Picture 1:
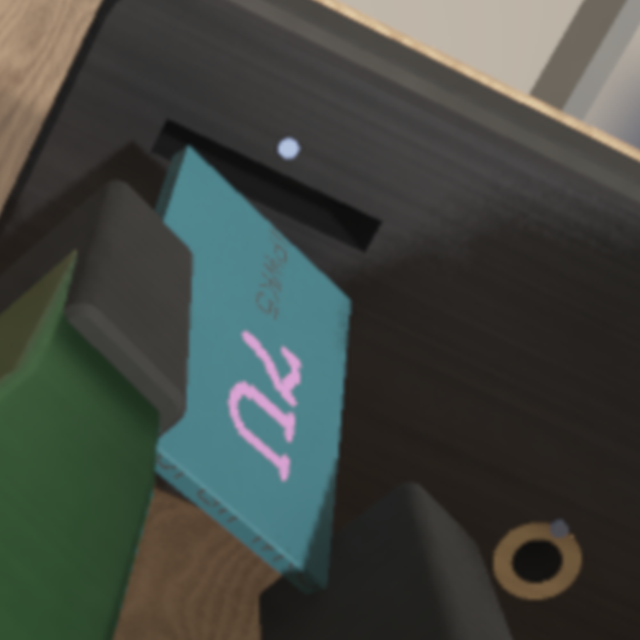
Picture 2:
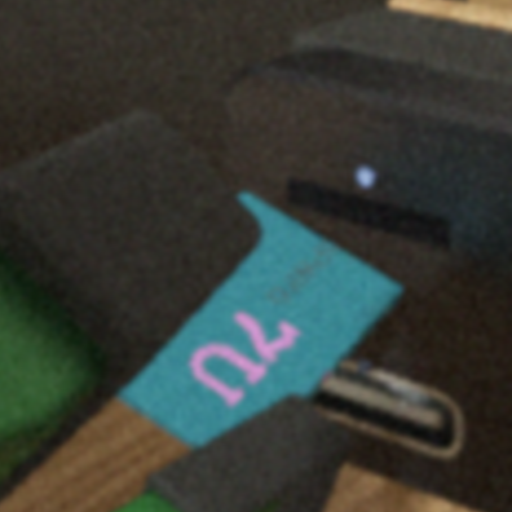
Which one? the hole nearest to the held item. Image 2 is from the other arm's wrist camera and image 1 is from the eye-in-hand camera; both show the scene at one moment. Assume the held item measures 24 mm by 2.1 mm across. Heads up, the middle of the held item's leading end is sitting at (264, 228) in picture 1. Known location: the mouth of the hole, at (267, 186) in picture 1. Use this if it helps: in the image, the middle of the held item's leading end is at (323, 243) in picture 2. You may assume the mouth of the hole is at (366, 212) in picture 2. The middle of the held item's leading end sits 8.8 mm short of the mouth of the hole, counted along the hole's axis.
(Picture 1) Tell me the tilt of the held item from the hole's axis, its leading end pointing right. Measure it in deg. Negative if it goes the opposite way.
+12.1
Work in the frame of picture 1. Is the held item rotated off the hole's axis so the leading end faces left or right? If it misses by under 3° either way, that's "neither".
right
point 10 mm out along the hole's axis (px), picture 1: (272, 219)
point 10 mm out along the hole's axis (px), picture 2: (317, 234)
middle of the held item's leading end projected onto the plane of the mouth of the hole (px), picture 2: (366, 223)
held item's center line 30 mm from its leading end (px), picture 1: (214, 482)
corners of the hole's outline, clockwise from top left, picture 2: (287, 176), (451, 219), (450, 251), (287, 205)
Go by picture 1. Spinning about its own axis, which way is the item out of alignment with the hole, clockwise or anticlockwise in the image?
It's out clockwise.
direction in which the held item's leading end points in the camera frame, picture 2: [0.50, -0.60, 0.62]
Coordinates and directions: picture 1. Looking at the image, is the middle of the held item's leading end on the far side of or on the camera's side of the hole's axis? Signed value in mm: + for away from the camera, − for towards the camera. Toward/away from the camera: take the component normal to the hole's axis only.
+1.3
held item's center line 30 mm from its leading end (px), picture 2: (163, 404)
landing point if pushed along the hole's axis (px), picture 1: (260, 198)
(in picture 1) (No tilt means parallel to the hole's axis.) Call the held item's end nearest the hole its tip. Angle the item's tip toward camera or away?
away
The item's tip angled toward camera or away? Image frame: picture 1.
toward
